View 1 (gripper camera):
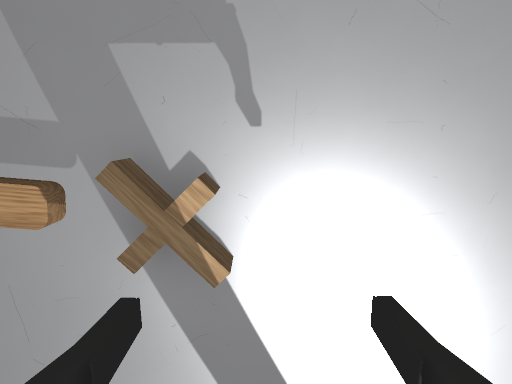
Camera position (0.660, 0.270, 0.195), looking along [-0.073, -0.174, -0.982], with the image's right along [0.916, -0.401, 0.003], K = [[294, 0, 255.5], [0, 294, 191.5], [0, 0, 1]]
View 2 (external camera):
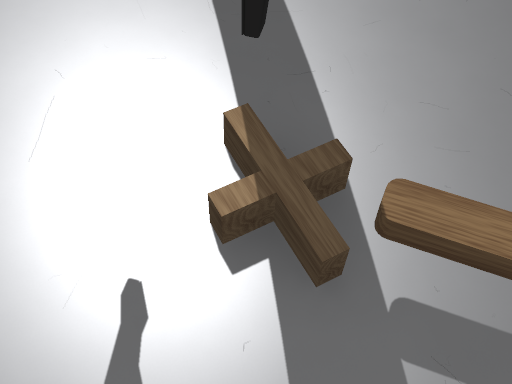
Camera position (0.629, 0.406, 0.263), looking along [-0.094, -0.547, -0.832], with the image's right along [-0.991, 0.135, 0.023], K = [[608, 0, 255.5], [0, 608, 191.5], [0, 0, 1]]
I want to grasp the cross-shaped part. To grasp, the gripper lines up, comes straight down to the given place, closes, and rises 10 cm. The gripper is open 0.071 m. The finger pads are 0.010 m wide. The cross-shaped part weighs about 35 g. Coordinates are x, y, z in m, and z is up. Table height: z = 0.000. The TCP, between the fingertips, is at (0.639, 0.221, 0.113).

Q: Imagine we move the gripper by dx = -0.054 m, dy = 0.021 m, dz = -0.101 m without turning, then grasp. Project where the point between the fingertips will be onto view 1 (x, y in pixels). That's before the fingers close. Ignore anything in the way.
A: (165, 223)

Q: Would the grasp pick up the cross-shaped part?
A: Yes
